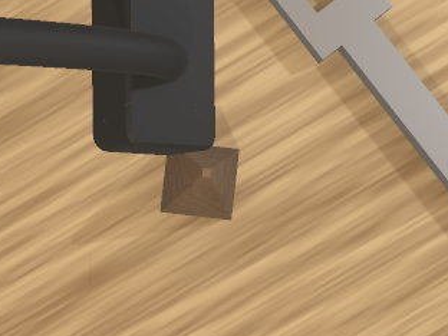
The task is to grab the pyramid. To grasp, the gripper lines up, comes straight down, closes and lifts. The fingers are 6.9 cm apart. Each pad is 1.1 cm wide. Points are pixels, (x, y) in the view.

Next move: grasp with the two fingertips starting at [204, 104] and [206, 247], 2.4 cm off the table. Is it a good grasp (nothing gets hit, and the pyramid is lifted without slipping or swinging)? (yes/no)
yes
